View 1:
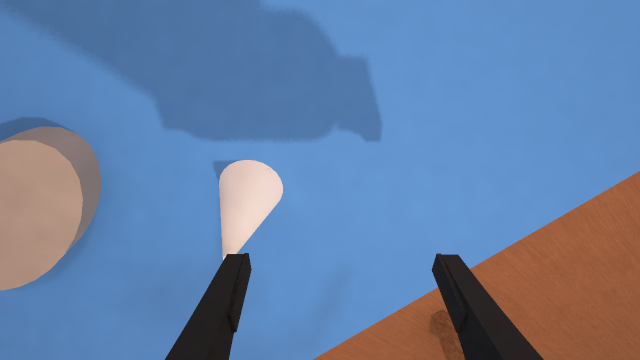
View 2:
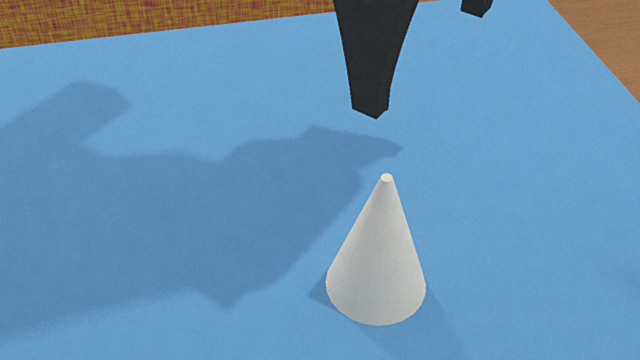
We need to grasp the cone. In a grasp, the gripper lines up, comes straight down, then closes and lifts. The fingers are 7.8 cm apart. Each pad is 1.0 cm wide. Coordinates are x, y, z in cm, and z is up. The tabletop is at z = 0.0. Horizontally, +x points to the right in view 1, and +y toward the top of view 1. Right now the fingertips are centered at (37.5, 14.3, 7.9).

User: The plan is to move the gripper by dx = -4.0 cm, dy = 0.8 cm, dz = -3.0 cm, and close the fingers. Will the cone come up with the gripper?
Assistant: No

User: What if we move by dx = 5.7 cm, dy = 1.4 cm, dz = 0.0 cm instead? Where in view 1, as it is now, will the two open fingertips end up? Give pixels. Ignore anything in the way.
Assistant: (388, 236) and (582, 237)

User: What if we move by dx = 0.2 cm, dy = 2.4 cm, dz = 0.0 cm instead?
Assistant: (248, 216) and (452, 217)

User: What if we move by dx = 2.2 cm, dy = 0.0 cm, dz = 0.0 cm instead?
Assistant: (301, 260) and (484, 261)

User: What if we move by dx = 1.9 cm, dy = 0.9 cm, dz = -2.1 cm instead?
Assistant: (296, 213) and (463, 213)
